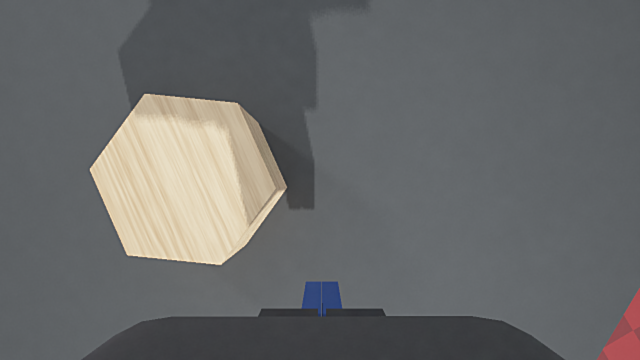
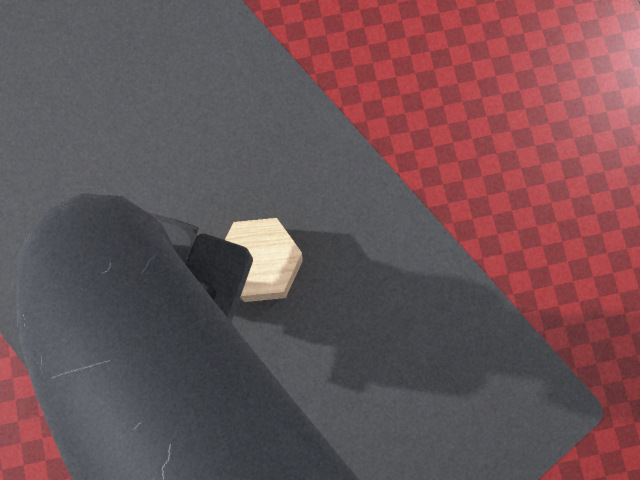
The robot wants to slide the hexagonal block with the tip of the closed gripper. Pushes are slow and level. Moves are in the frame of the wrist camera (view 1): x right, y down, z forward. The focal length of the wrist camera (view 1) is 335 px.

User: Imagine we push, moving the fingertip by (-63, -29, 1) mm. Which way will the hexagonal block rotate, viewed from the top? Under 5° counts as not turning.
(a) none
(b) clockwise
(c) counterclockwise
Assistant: b
